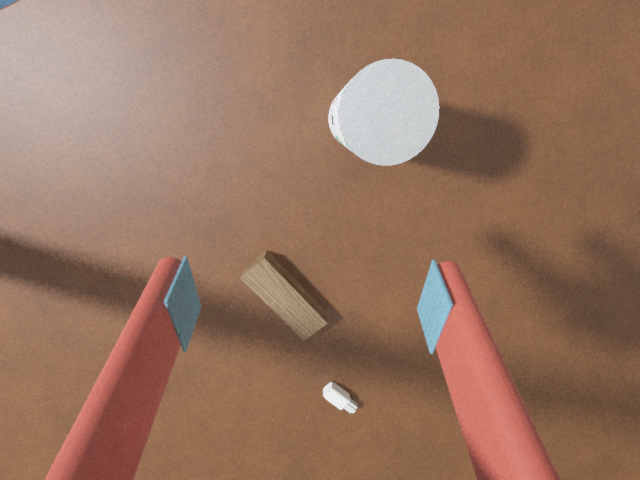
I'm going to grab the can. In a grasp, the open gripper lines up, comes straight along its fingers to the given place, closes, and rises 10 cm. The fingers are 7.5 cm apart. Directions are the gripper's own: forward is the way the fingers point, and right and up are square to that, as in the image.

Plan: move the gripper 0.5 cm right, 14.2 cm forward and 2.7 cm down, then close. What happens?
A finger hits the can on the way in.

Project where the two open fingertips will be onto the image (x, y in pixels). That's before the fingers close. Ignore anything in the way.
(266, 162) and (373, 164)

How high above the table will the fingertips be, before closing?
8.2 cm

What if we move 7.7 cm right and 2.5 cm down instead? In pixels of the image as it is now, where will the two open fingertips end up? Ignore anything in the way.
(414, 332) and (608, 334)

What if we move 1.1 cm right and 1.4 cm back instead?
(221, 317) and (473, 320)

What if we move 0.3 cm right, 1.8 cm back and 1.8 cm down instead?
(200, 362) and (434, 364)

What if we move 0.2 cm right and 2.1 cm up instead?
(187, 231) and (447, 235)

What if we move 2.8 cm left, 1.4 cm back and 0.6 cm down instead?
(91, 329) and (339, 331)

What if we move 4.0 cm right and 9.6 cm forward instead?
(317, 155) and (452, 158)

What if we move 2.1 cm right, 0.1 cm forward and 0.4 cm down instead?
(259, 289) and (480, 292)

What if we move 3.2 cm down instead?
(211, 341) and (405, 342)
